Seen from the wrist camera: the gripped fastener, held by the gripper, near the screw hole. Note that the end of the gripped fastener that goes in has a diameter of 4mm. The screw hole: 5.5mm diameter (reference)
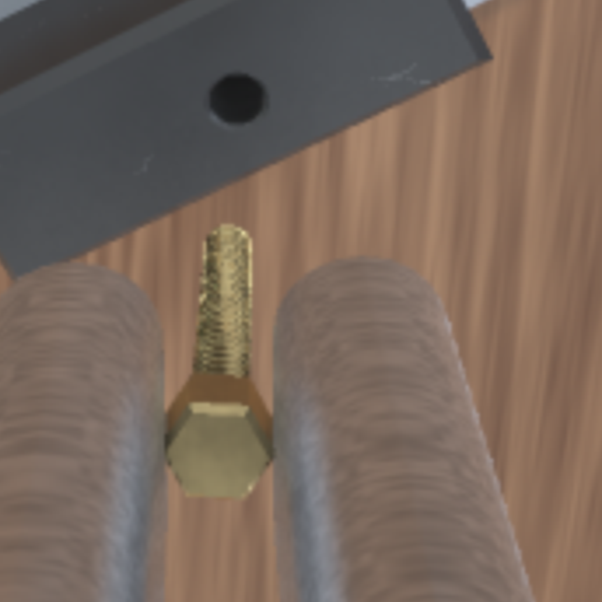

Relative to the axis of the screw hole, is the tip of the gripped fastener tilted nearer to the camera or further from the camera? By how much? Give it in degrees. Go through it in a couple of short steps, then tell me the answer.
If it were straight, the gripped fastener would be seen about 36° from end-on
It's seen about 29° from end-on
Its back end leans 36 - 29 = 7° nearer to the camera, so its tip points further from the camera
Answer: further, 7 degrees

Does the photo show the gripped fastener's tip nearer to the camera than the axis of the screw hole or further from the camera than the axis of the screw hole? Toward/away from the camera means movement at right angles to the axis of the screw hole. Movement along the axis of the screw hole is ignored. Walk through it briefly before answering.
Tip at (228, 246), screw hole at (237, 101)
Gap along the axis ≈ 20.0 mm
Pushed straight in, it lands at (224, 119)
Its miss has a component of 16.9 px further from the camera
Scale that way ≈ 9.1 px/mm
Offset = 16.9 / 9.1 = 1.9 mm
Answer: further
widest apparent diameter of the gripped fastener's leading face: 47 px
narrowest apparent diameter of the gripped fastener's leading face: 44 px
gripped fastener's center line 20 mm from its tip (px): (219, 410)
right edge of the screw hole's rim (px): (265, 100)
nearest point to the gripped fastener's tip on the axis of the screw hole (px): (244, 225)
